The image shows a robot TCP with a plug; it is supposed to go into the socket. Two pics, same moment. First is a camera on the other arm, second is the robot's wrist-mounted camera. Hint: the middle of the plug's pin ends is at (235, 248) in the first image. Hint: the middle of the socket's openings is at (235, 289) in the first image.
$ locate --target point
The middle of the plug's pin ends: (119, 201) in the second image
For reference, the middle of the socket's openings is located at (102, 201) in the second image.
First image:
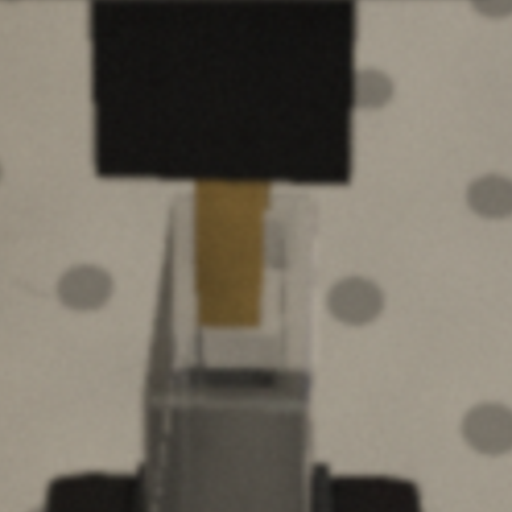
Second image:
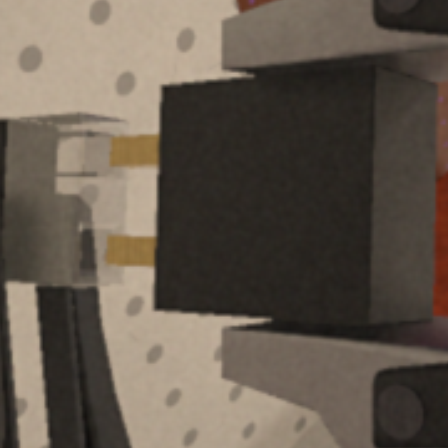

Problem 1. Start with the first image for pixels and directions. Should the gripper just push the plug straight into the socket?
Yes. It's lined up and straight, so push it straight in.

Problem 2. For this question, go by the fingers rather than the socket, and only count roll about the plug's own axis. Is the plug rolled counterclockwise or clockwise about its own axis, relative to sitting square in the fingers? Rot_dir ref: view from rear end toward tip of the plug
clockwise
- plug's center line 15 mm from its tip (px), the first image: (236, 20)
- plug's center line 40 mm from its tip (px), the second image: (404, 198)
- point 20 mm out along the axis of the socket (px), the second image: (226, 200)
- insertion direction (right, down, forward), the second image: [-0.80, 0.00, 0.60]
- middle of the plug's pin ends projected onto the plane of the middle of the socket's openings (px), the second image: (102, 201)
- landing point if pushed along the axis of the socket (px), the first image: (235, 289)

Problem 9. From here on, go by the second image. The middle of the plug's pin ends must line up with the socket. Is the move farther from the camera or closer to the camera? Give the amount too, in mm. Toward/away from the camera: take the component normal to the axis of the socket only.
0.0 mm
